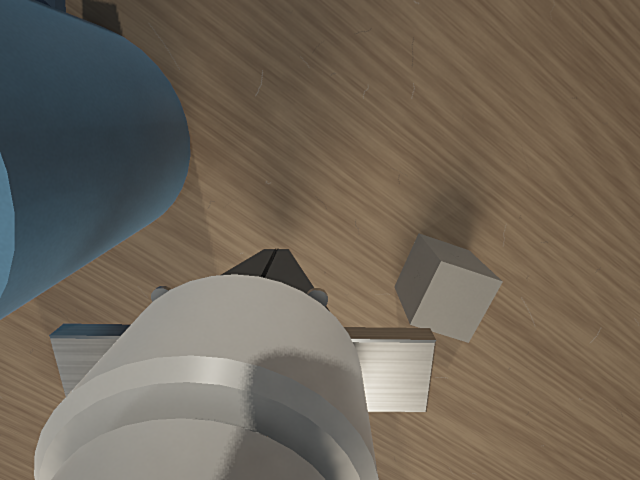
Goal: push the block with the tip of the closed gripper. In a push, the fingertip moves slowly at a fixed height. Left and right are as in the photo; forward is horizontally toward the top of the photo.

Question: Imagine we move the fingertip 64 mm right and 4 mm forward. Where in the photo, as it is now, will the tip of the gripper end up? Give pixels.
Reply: (433, 256)

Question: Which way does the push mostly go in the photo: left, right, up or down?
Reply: right

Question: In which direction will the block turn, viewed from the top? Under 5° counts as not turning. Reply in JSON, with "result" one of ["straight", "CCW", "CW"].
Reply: {"result": "CW"}

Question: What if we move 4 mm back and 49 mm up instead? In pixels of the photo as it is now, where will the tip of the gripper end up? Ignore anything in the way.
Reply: (258, 342)

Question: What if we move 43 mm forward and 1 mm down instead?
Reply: (273, 159)
